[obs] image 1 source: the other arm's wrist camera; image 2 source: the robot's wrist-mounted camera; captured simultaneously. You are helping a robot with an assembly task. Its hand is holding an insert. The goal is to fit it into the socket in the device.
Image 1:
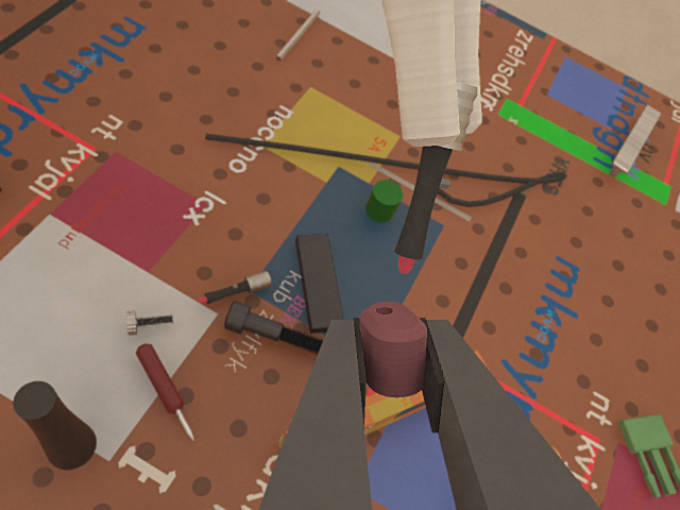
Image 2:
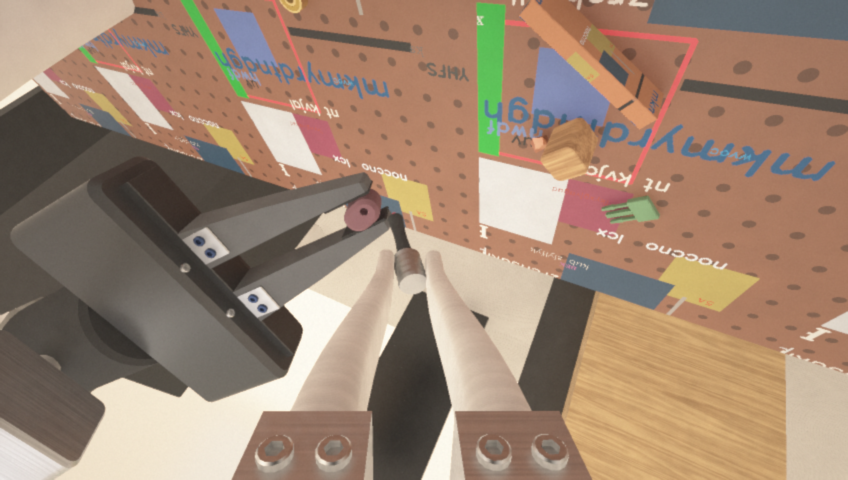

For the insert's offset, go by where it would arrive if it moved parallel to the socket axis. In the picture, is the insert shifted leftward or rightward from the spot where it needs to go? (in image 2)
It's shifted rightward.
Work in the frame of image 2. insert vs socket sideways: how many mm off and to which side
14 mm, right
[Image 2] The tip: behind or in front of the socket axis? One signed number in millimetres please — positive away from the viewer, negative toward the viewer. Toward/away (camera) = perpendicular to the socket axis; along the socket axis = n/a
-4
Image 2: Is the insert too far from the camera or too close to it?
Too close to the camera, by 4 mm.
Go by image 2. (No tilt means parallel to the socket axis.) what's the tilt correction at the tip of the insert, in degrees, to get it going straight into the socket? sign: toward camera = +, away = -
-8°
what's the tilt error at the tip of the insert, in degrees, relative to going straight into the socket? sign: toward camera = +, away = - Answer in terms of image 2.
+8°
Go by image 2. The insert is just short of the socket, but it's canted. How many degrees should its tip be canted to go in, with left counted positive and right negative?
-12°
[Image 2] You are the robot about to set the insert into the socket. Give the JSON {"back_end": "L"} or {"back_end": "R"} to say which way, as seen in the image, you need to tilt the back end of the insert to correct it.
{"back_end": "L"}
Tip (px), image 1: (403, 272)
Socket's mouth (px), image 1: (384, 310)
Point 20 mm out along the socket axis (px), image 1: (386, 228)
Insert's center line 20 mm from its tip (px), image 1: (424, 195)
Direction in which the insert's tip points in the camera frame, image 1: [-0.23, 0.94, 0.26]
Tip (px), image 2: (393, 213)
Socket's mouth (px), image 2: (363, 211)
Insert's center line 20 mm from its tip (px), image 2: (401, 240)
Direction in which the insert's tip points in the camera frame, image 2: [-0.21, -0.60, 0.77]
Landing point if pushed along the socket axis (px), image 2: (394, 210)
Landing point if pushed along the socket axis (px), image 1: (402, 287)
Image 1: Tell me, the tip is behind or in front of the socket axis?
Behind
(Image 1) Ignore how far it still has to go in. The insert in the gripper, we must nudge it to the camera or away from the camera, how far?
To the camera, 14 mm.
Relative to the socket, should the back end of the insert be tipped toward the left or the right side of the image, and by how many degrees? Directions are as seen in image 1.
Toward the left side, 13 degrees
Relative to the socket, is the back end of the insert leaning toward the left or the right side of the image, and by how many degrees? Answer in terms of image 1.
Toward the right side, 13 degrees
